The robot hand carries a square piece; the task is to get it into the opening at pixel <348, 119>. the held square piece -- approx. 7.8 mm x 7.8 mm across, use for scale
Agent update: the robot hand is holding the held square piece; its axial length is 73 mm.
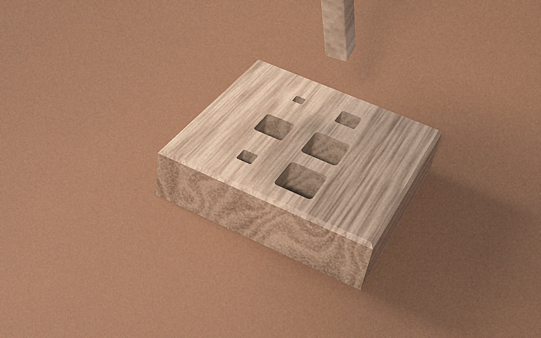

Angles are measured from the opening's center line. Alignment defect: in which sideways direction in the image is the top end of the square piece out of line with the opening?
Left
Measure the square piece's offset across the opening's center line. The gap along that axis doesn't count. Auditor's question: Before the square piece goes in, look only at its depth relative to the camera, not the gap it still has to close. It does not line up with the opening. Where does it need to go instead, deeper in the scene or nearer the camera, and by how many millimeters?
Deeper in the scene, 11.0 mm
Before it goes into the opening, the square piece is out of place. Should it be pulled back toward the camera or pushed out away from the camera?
Pushed out
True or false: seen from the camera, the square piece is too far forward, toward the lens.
True
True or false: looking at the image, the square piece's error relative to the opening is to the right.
False
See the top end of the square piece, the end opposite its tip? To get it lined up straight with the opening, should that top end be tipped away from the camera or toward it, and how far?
Away from the camera, 18 degrees.
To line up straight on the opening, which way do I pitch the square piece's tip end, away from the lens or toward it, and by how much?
Toward the lens, 18°
